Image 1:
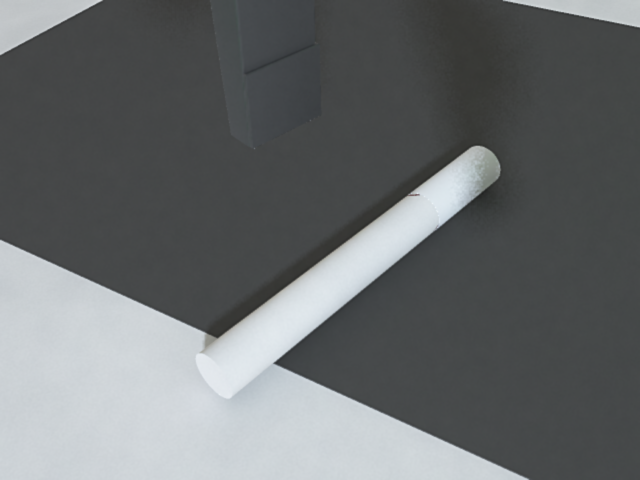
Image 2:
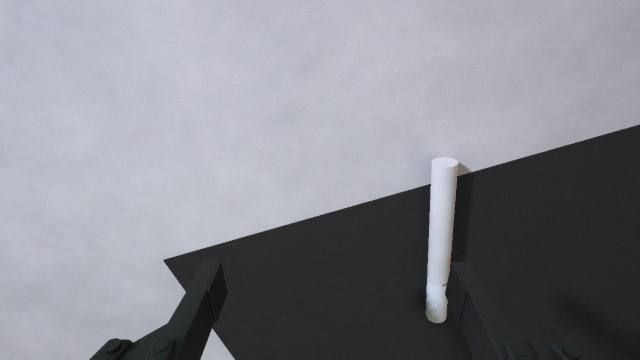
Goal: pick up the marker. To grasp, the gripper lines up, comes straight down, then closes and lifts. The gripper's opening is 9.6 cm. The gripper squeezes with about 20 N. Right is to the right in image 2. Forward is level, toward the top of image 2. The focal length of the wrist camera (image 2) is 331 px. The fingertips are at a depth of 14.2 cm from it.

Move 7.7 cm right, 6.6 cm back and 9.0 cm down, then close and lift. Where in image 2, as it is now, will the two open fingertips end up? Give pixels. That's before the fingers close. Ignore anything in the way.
[369, 260] and [497, 260]

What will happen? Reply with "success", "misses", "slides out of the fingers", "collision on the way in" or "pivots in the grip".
success
